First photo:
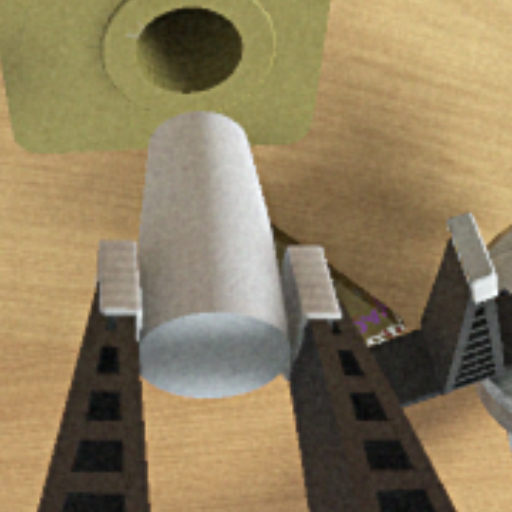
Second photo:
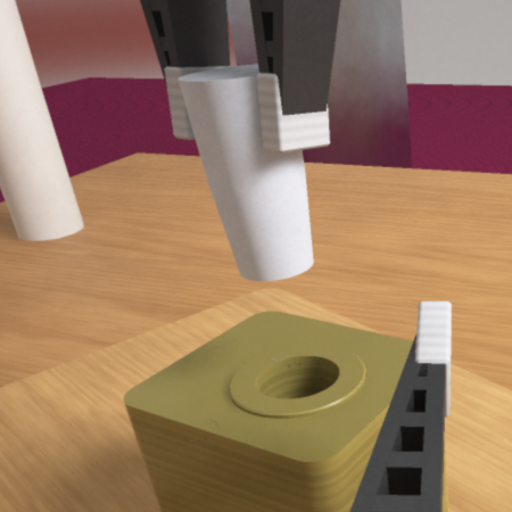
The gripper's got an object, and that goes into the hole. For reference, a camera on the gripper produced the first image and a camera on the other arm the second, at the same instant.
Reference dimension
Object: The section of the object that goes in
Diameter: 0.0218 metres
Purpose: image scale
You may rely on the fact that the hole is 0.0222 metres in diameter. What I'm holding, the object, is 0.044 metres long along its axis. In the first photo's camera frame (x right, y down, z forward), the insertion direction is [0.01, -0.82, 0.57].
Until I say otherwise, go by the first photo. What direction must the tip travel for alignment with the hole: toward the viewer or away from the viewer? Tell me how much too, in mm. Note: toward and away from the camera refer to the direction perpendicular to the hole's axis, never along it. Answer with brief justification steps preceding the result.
The first photo: tip at (198, 148), hole at (189, 51)
The second photo: tip at (276, 266), hole at (297, 376)
Let g be the gap along the axis, d the offset away from the first photo's camera, and s the offset to the right in the first photo
s ≈ -1.2 mm
In the first photo it looks 17.3 mm out along the axis: 0.6 g + 0.8 d = 17.3
In the second photo it looks 27.2 mm out along the axis: 0.87 g - 0.41 d - 0.28 s = 27.2
Solving: g = 30.3 mm, d = -1.1 mm
Answer: away, 1.1 mm

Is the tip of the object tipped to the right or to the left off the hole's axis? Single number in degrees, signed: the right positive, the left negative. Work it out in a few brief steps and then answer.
Tip at (198, 148)
30 mm back along its center line: (208, 281)
If it were straight, that would be at (216, 280)
The difference has a component of 8.3 px to the left
At about 6.4 px/mm, that's 8.3 / 6.4 = 1.3 mm
Its rear end leans asin(1.3 / 30) = 2° that way, so its tip points to the right
Answer: 2
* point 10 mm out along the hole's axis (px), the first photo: (194, 81)
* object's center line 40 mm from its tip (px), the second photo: (238, 92)
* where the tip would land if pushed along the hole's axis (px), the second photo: (296, 373)
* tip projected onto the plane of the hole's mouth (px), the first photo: (182, 48)
